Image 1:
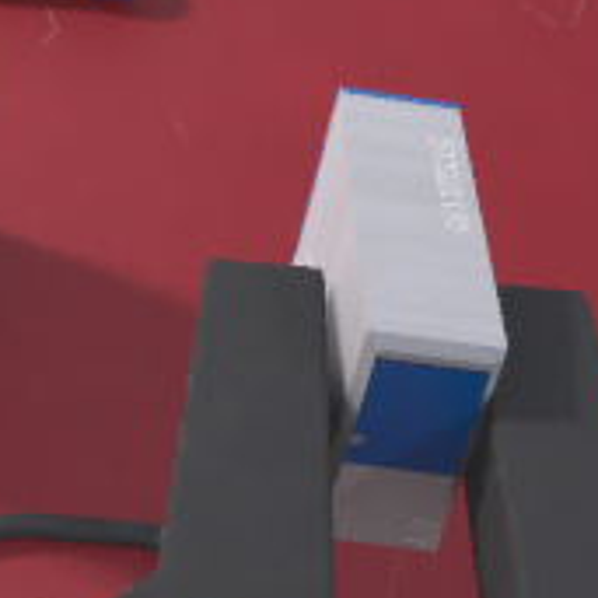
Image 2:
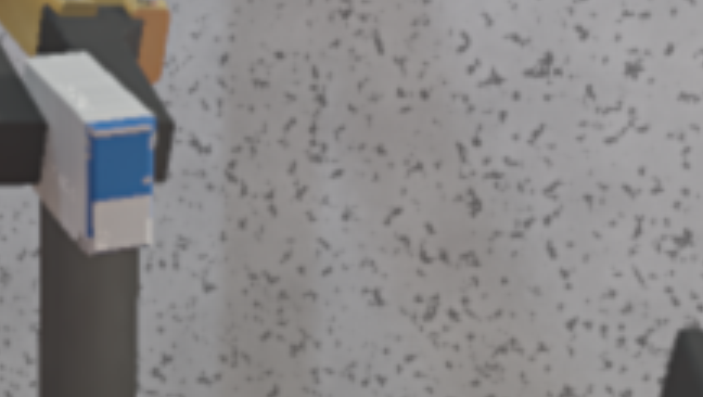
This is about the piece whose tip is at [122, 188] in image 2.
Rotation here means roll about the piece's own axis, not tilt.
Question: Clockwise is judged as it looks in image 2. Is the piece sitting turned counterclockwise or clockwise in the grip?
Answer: counterclockwise
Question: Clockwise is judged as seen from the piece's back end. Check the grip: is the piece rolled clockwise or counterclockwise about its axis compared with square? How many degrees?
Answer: clockwise, 6 deg
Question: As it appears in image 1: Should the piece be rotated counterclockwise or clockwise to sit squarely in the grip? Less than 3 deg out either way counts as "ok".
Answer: counterclockwise
